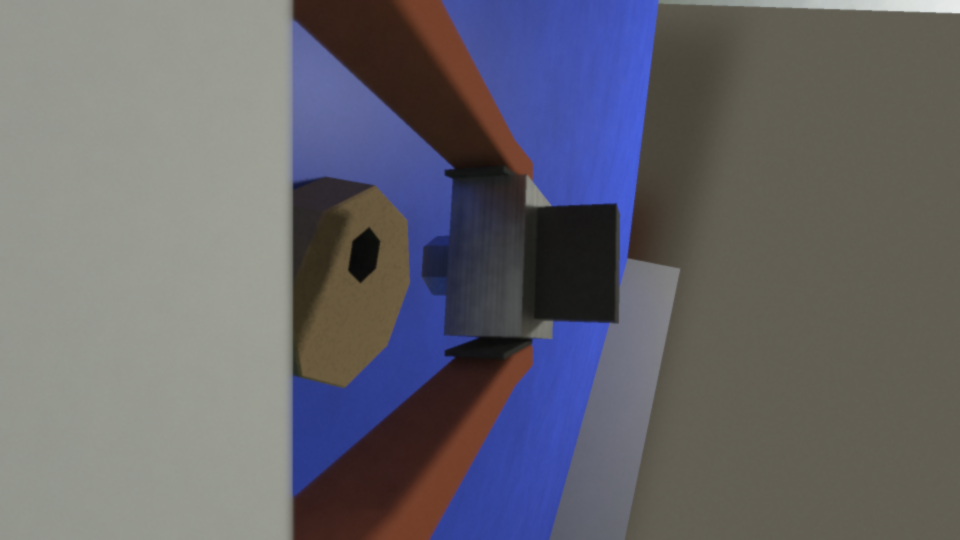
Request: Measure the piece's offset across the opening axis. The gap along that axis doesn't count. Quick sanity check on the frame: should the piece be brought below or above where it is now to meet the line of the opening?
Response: Below
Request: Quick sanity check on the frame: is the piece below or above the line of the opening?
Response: Above
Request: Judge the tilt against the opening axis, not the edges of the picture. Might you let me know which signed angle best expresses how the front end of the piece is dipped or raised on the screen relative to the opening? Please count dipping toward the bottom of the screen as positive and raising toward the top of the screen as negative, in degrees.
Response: +12°
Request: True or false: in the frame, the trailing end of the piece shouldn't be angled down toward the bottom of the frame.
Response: False
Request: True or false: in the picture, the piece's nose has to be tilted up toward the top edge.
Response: True
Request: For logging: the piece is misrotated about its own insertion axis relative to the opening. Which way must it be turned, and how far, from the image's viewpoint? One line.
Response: counterclockwise 11 degrees
